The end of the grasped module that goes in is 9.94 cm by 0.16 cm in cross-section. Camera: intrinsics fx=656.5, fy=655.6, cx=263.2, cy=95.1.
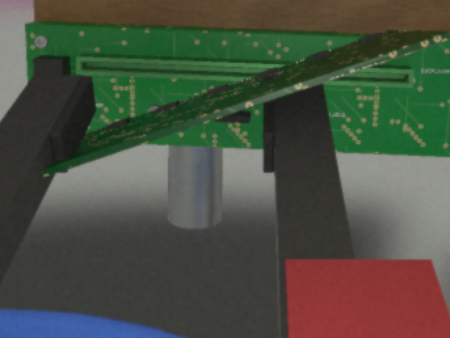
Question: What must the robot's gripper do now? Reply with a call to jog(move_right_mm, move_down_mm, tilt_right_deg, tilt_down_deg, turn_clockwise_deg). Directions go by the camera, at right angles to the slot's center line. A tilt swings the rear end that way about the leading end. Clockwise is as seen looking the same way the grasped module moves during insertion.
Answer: jog(4.8, -2.1, -2, 6, 21)
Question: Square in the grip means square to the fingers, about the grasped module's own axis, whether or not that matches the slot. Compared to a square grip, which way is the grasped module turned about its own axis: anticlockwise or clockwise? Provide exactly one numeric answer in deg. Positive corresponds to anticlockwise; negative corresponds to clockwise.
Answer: 19
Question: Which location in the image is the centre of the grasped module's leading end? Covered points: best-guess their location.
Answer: [223, 89]
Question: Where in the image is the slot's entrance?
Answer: [243, 72]
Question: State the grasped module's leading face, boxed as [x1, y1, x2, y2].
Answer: [67, 32, 381, 144]
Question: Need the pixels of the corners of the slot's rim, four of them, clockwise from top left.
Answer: [87, 62], [401, 74], [401, 82], [87, 69]
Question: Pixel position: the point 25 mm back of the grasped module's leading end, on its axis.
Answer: [217, 98]
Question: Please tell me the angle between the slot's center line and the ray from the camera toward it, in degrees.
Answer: 11
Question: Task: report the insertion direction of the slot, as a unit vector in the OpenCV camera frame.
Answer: [0.04, -0.21, 0.98]
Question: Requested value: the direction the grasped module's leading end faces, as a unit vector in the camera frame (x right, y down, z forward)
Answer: [0.00, -0.10, 0.99]
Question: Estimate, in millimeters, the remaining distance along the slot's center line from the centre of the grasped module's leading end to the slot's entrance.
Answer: Unclear from nearly end-on: about 4 to 26 mm. A look from the side would settle it.
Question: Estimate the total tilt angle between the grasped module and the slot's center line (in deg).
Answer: 7
